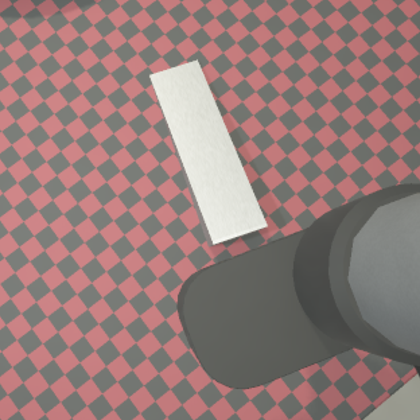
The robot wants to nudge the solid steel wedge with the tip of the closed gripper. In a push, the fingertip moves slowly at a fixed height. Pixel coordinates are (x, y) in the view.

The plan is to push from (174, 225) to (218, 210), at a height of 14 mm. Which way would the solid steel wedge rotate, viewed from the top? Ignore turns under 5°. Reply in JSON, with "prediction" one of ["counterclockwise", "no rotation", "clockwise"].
{"prediction": "counterclockwise"}
